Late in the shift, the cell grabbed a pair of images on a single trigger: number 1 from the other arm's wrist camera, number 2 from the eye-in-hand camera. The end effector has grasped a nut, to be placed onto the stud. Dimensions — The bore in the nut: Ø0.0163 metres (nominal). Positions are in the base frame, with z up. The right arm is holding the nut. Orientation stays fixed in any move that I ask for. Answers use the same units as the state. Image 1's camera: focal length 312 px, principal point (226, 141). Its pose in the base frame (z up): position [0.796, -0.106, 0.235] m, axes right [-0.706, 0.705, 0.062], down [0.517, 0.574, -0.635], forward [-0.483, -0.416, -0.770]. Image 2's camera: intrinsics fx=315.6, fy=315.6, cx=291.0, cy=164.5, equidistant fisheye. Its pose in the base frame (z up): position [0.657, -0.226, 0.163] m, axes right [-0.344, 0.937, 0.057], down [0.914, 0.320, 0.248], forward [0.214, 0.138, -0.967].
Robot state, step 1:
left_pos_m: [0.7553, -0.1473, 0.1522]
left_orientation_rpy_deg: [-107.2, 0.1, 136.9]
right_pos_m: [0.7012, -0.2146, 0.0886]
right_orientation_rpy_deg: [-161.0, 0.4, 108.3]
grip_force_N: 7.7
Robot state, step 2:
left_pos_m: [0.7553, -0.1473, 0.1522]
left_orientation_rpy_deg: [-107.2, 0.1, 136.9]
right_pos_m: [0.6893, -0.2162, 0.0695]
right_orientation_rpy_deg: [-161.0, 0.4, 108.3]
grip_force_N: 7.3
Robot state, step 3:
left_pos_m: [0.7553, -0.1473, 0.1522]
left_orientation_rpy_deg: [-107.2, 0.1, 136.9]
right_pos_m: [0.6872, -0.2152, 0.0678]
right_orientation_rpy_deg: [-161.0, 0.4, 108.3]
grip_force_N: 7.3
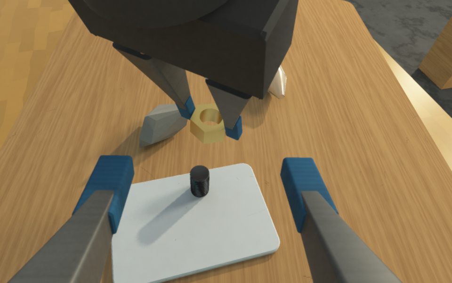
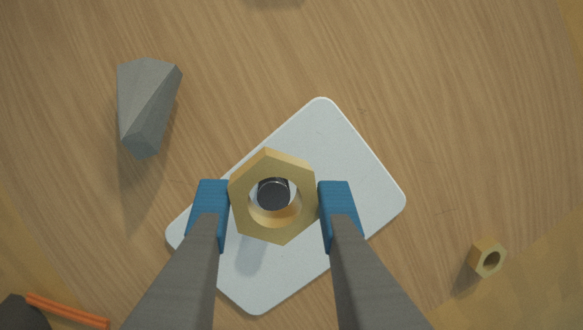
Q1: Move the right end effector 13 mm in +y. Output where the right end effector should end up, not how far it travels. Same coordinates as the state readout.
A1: [0.6872, -0.2022, 0.0678]
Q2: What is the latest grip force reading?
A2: 7.3 N
